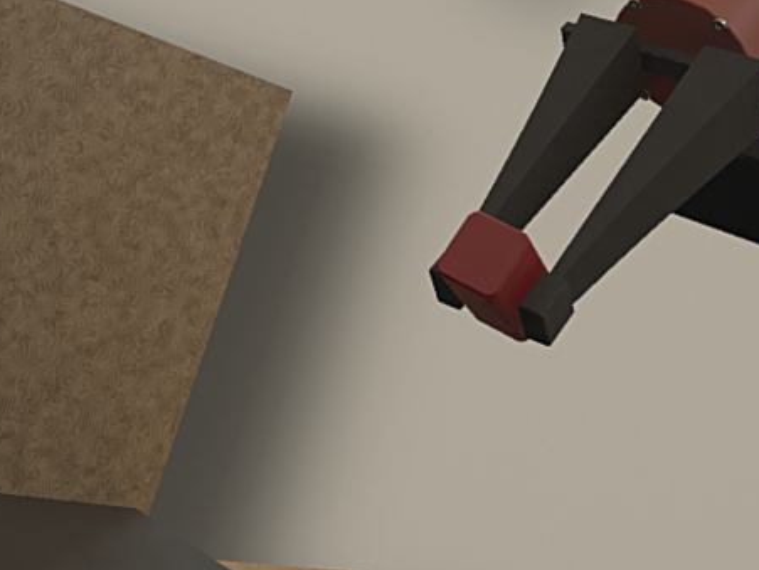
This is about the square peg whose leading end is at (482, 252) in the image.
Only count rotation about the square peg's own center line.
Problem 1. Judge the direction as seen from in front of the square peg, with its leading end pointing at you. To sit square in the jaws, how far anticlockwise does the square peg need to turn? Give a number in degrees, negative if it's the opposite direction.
4
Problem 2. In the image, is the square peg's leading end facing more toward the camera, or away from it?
Toward
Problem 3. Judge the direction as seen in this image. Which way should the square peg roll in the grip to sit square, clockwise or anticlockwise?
Anticlockwise
